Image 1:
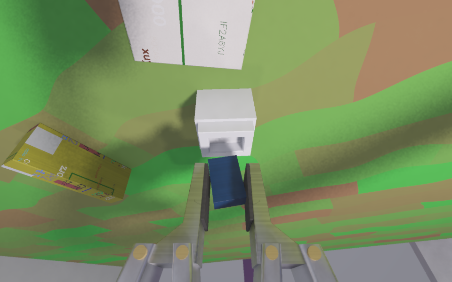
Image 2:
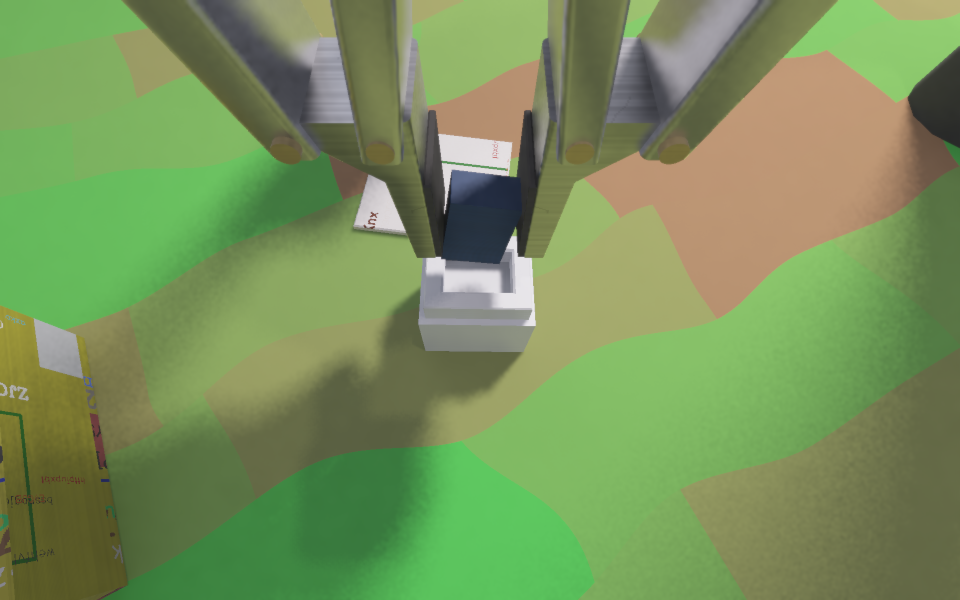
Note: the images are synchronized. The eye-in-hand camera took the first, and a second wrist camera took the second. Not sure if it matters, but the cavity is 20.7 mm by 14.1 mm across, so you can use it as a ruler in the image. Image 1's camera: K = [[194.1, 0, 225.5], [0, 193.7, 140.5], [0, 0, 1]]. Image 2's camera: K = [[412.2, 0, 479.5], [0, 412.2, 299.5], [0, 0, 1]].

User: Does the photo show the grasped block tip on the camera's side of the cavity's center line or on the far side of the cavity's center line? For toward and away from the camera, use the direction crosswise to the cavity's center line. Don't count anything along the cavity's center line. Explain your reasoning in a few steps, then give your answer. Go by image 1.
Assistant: Image 1: tip at [222, 161], cavity at [226, 145]
Image 2: tip at [470, 247], cavity at [478, 270]
Let g be the gap along the axis, d the offset away from image 1's camera, and s the offset to the right in image 1
s ≈ -2.6 mm
In image 1 it looks 9.0 mm out along the axis: 0.8 g + 0.59 d + 0.01 s = 9.0
In image 2 it looks 6.1 mm out along the axis: 0.47 g - 0.88 d + 0.07 s = 6.1
Solving: g = 11.9 mm, d = -0.8 mm
Answer: Camera's side
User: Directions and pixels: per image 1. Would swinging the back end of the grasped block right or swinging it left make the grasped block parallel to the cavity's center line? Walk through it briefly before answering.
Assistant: Tip at [222, 161]
20 mm back along its center line: [228, 194]
If it were straight, that would be at [223, 195]
The difference has a component of 5.2 px right
At about 1.99 px/mm, that's 5.2 / 1.99 = 2.6 mm
Its back end leans asin(2.6 / 20) = 7° that way, so its tip points left
Answer: Left
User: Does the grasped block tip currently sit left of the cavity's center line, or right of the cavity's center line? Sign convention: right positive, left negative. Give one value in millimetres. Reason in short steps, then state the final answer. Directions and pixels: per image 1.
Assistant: Tip at [222, 161], cavity at [226, 145]
Gap along the axis ≈ 11.8 mm
Pushed straight in, it lands at [221, 144]
Its miss has a component of 4.3 px left
Scale that way ≈ 1.66 px/mm
Offset = 4.3 / 1.66 = 2.6 mm
Answer: -2.6
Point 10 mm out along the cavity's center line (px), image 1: [226, 159]
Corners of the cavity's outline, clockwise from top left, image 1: [208, 138], [244, 137], [242, 151], [209, 152]
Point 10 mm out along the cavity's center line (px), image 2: [479, 253]
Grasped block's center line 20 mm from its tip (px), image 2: [483, 202]
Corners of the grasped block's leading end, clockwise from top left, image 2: [442, 230], [498, 235], [499, 264], [440, 259]
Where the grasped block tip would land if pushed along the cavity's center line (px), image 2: [469, 267]
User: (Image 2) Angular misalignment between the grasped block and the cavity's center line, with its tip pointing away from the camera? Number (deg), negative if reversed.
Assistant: 0
